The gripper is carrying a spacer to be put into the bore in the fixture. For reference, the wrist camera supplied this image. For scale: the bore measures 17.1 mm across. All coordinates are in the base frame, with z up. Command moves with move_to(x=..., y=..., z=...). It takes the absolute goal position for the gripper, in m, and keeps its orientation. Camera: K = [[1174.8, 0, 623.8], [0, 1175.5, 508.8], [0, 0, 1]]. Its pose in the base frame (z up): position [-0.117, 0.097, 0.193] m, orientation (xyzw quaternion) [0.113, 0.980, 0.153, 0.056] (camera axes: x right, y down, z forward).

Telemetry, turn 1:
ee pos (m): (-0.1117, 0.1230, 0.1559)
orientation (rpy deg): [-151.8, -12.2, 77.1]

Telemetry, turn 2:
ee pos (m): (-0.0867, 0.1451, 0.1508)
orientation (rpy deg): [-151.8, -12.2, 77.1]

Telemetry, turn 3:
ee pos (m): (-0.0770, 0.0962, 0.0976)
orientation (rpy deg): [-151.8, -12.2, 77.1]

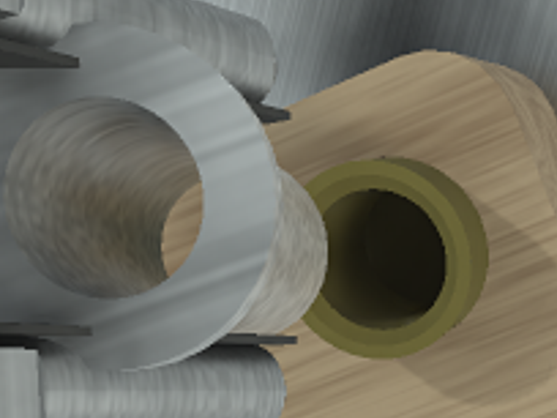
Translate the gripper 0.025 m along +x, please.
move_to(x=-0.0520, y=0.0962, z=0.0976)

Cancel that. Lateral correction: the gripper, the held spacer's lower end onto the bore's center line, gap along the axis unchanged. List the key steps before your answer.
Now at (-0.0770, 0.0962, 0.0976)
Move by (-0.0001, 0.0057, 0.0000)
x: -0.0770 - 0.0001 = -0.0771
y: 0.0962 + 0.0057 = 0.1019
z: 0.0976 + 0.0000 = 0.0976
Final answer: move_to(x=-0.0771, y=0.1019, z=0.0976)
